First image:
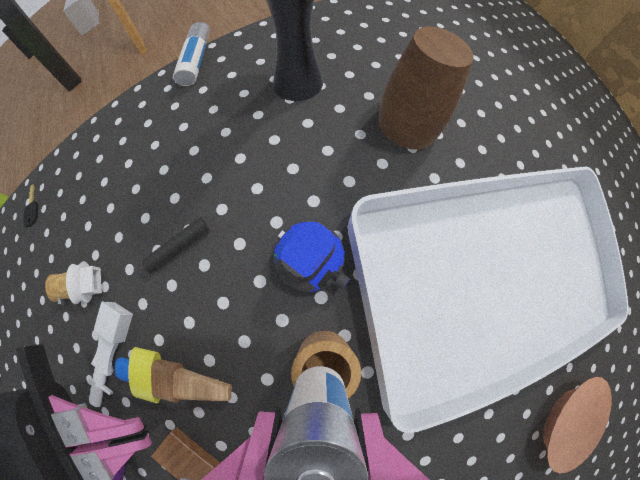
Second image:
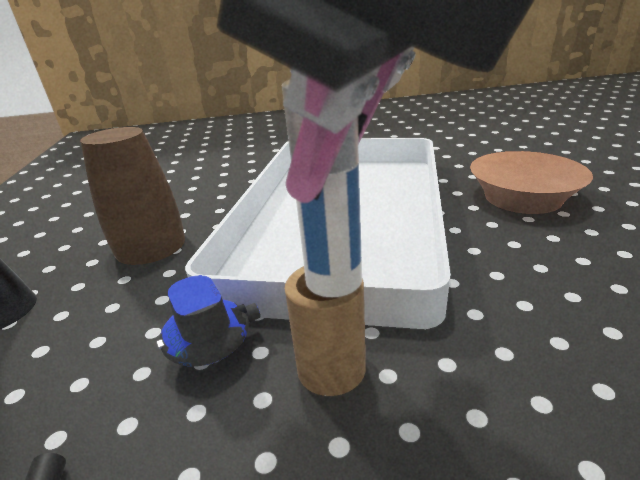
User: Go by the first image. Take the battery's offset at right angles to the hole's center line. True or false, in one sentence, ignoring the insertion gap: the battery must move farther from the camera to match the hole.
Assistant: False, it must not move farther from the camera.
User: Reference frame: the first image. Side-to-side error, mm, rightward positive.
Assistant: -3 mm
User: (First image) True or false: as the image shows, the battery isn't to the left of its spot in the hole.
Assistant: False
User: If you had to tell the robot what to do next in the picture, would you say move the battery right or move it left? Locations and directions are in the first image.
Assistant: I'd say move it right.
